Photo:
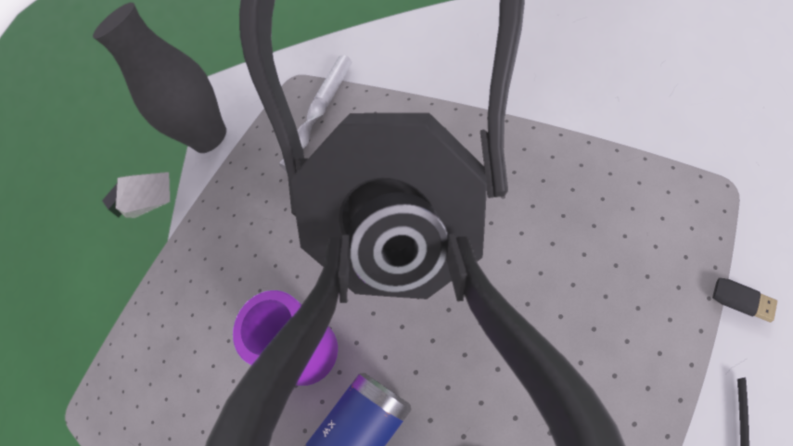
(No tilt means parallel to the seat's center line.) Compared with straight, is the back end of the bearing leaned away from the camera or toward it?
Toward the camera
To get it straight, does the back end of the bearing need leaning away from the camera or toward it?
Away from the camera
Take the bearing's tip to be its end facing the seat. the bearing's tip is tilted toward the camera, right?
no
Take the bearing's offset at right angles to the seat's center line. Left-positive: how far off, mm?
-4.2 mm
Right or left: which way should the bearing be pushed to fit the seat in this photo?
It should be pushed to the left.
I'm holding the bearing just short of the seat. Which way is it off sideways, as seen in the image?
Right.
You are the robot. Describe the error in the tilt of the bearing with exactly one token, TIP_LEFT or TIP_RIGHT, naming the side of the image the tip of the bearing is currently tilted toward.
TIP_LEFT
